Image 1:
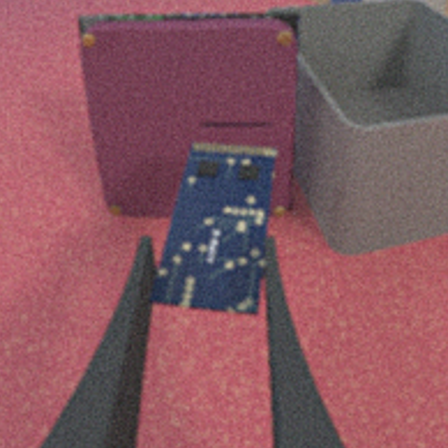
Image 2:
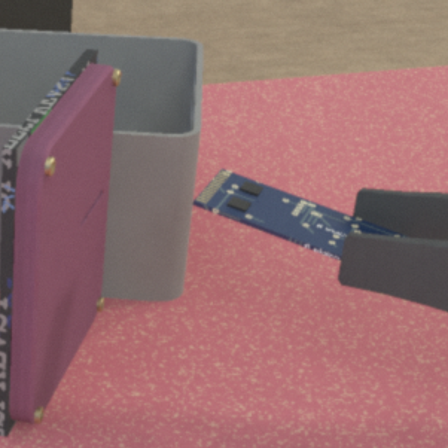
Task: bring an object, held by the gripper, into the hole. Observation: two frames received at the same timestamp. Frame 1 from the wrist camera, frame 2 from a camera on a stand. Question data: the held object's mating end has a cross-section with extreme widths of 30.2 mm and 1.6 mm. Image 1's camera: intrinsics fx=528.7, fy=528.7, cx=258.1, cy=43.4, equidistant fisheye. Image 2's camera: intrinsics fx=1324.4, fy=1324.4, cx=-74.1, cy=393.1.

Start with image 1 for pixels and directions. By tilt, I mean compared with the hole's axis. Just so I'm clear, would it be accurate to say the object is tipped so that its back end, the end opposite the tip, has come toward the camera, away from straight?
No
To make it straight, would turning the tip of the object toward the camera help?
No
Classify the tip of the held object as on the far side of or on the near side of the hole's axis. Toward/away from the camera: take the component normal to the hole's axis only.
near side
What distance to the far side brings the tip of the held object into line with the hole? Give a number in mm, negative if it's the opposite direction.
+14.5
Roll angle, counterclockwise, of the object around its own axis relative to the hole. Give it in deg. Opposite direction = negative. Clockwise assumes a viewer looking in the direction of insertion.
0.0
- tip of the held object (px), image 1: (233, 146)
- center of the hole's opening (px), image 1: (236, 124)
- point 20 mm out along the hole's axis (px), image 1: (235, 150)
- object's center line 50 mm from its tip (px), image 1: (211, 262)
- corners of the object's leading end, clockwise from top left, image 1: (192, 142), (276, 147), (276, 151), (192, 145)
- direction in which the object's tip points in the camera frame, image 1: [0.09, -0.53, 0.84]
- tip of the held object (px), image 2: (207, 186)
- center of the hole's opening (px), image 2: (92, 207)
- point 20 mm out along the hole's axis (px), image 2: (148, 216)
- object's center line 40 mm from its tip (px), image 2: (321, 228)
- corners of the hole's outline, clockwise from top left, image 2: (103, 187), (103, 193), (80, 228), (80, 223)
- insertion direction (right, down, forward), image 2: [-0.93, -0.19, 0.31]
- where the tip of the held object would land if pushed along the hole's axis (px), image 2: (94, 170)
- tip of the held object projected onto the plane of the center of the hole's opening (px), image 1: (234, 95)
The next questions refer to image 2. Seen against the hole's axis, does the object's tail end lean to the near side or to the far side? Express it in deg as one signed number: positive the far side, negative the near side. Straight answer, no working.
-2.3
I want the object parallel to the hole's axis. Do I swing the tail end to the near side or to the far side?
far side
